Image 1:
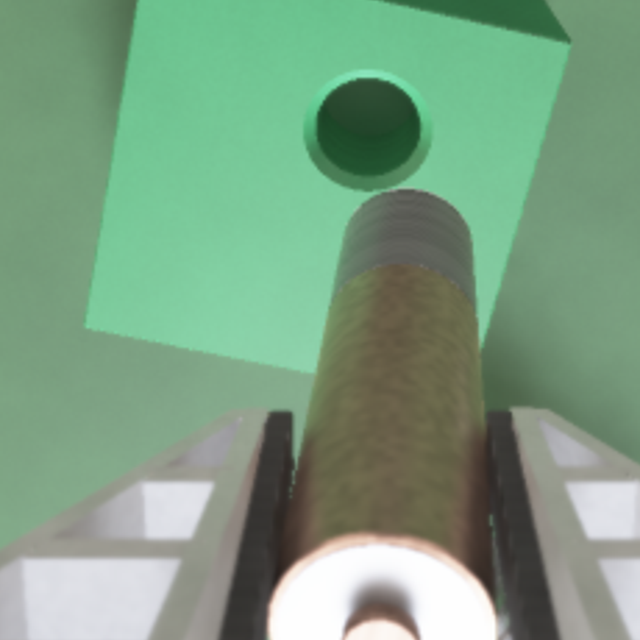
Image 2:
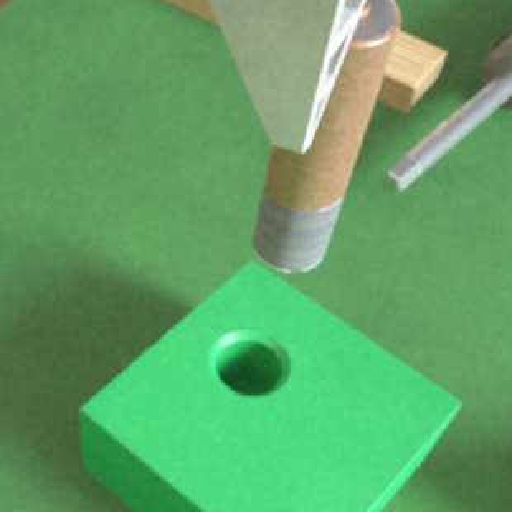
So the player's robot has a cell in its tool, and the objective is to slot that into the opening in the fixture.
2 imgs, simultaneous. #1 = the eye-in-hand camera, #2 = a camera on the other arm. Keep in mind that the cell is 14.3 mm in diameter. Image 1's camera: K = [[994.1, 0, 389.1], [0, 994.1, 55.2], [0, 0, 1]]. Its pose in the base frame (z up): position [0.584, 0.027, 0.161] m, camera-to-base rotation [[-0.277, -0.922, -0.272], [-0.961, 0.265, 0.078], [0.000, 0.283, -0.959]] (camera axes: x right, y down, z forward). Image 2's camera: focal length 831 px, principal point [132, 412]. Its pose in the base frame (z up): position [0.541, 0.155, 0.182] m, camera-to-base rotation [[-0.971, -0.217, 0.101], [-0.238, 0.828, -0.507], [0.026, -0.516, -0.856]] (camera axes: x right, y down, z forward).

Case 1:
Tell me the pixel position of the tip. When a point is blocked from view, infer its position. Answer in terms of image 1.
[407, 246]

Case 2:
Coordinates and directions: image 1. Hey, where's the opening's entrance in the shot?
[368, 131]

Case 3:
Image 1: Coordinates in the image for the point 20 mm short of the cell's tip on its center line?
[400, 351]

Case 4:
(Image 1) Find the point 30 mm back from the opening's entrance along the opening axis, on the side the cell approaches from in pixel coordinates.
[362, 225]

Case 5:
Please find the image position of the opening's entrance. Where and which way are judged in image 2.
[249, 363]

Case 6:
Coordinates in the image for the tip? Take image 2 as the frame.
[288, 243]

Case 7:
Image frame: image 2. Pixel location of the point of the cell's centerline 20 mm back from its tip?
[308, 167]

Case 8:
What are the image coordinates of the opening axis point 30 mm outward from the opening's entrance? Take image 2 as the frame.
[272, 275]

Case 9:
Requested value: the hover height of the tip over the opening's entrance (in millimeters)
34.5

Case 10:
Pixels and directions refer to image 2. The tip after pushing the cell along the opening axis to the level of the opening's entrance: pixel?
[260, 347]

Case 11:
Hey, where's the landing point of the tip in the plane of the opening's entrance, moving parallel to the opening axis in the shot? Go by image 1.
[403, 133]

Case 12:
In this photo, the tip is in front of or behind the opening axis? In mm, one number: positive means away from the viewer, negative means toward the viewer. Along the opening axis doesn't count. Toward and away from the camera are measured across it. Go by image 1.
0.2

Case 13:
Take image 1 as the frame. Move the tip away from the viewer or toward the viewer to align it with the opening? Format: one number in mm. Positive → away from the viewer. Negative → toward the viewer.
-0.2

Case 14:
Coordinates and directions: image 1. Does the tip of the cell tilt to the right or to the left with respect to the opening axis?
Right

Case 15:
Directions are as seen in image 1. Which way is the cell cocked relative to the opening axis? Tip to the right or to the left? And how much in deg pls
3° right

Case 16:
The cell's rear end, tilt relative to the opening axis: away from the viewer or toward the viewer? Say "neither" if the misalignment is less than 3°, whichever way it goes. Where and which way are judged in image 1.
neither
